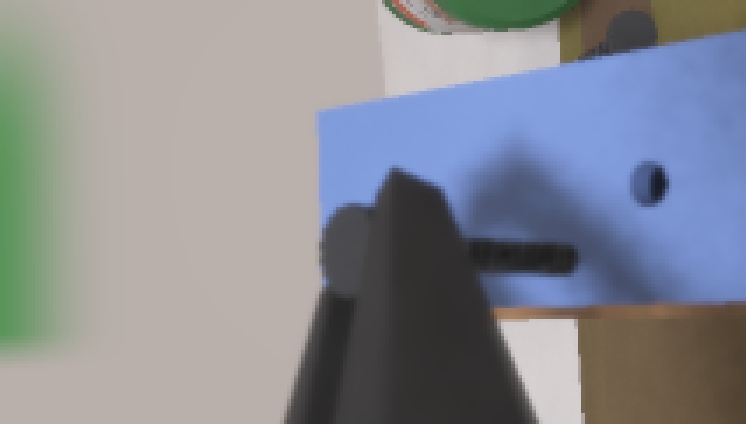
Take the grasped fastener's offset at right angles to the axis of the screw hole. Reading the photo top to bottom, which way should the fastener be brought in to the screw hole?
Toward the top
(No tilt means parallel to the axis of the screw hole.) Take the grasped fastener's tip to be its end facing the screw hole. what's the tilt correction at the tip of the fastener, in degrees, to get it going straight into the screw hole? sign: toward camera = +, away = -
-4°
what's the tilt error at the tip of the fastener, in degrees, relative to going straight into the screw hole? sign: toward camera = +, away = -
+4°
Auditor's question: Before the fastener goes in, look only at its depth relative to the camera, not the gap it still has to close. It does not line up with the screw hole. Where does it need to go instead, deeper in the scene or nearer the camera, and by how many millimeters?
Nearer the camera, 8.0 mm
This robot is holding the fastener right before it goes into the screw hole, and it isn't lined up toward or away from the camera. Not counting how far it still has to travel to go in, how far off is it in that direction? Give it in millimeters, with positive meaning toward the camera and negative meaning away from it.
-8.0 mm
